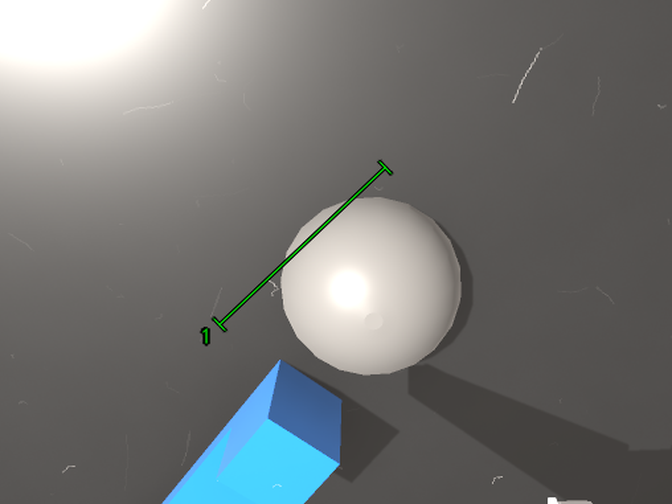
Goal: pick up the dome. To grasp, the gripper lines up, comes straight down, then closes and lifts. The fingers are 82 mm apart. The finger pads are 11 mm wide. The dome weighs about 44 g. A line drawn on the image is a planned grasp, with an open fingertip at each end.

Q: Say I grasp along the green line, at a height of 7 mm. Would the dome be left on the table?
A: Yes
